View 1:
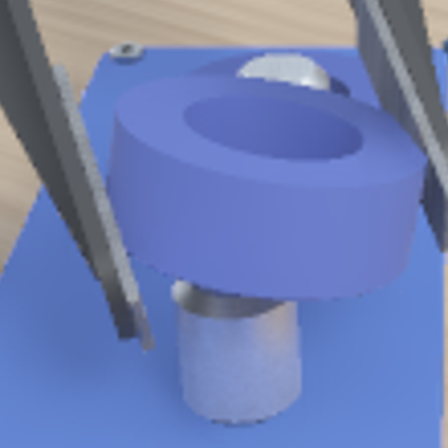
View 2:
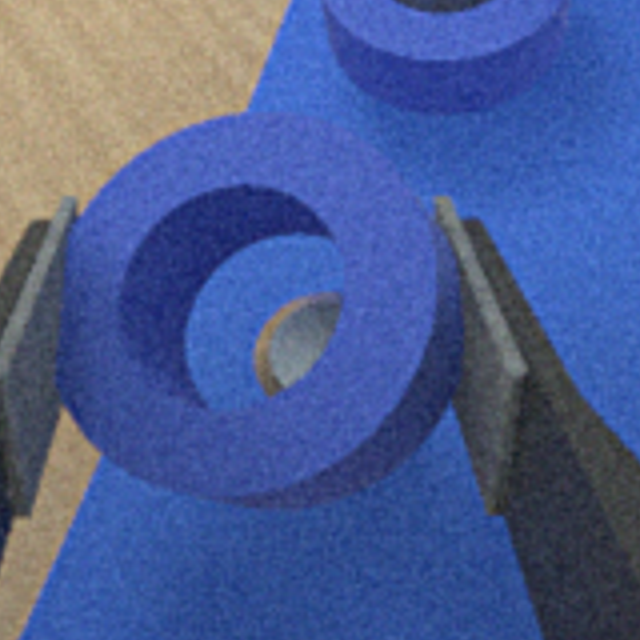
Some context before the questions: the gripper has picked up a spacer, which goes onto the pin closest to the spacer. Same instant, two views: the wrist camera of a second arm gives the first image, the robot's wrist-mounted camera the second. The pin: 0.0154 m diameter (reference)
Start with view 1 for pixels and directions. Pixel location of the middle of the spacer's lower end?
(257, 234)
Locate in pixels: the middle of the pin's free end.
(233, 273)
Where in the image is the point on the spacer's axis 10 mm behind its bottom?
(269, 159)
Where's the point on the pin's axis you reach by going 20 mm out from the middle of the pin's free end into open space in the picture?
(221, 129)
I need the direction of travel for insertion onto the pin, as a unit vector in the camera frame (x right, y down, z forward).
[0.01, 0.88, 0.48]
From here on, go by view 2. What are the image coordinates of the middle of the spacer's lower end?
(284, 331)
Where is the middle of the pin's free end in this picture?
(323, 349)
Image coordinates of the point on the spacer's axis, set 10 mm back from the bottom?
(245, 306)
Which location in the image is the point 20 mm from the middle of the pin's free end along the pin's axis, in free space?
(297, 280)
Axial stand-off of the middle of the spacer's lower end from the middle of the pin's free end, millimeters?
5 mm
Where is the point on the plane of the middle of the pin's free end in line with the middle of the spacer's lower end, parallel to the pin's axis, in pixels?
(291, 347)
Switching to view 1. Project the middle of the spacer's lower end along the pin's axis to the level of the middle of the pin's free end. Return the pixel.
(260, 270)
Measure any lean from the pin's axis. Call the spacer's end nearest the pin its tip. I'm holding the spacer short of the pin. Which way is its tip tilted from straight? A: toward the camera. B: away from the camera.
A
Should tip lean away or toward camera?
away
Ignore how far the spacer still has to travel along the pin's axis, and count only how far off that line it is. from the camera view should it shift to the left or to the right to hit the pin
to the left
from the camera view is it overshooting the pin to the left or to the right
to the right
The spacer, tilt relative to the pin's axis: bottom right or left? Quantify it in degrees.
Left, 12.1°
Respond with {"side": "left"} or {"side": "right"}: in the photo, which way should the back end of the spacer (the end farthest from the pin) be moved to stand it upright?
{"side": "left"}
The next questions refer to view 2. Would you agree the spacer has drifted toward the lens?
No
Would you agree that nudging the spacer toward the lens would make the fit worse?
No
